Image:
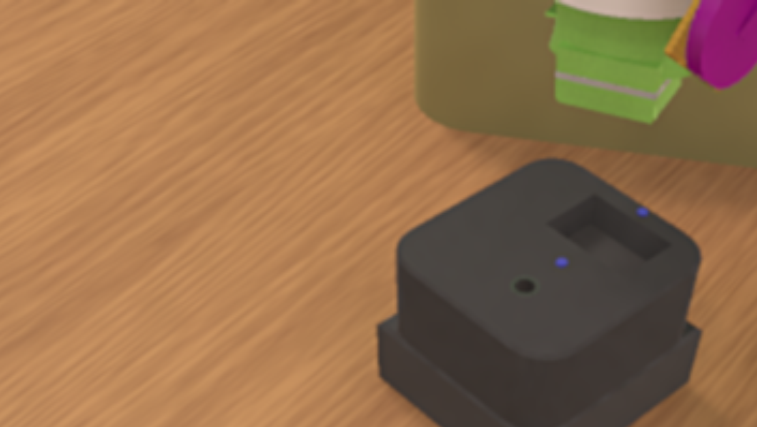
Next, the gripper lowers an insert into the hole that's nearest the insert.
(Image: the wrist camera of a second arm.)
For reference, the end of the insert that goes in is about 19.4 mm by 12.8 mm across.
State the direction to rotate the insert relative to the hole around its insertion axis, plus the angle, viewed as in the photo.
clockwise, 18°

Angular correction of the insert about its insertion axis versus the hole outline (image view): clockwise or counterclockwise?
clockwise

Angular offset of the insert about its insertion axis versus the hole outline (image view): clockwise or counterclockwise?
counterclockwise

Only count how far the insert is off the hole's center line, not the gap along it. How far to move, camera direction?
7.6 mm toward the camera.

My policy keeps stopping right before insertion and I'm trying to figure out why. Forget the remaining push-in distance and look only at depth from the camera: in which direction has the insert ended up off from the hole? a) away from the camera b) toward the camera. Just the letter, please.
a

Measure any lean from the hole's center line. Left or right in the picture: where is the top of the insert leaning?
Left

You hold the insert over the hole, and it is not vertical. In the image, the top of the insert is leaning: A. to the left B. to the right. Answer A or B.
A

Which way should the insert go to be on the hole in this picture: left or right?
right
